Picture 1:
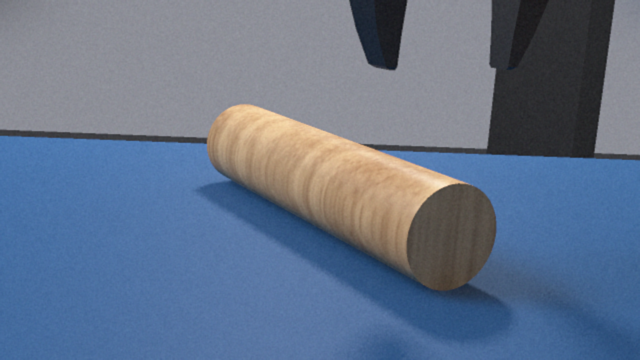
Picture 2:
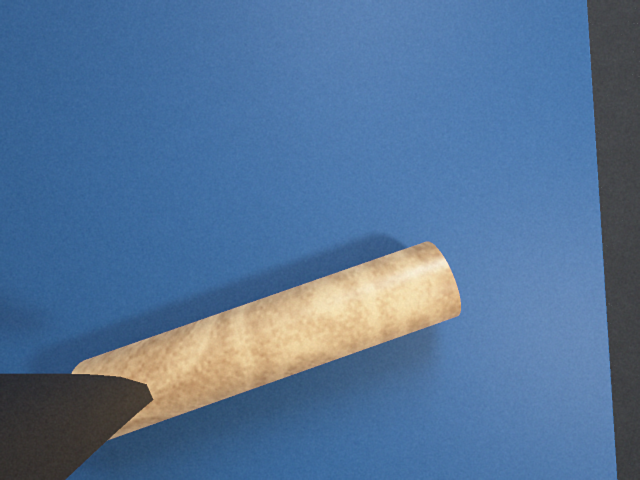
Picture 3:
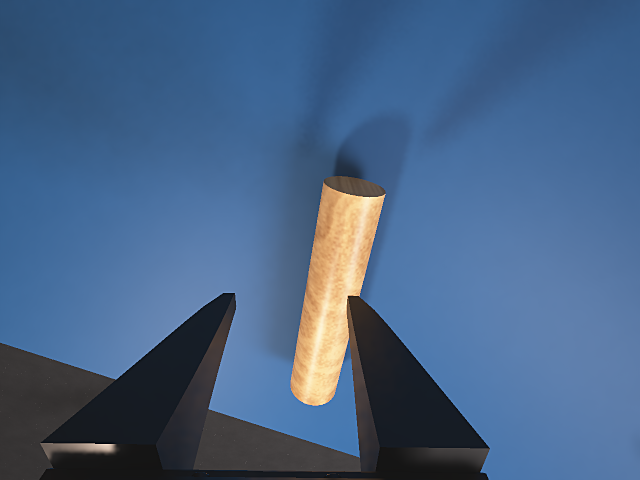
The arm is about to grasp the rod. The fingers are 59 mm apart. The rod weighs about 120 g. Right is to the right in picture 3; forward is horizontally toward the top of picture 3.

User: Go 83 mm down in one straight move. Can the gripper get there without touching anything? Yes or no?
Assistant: No
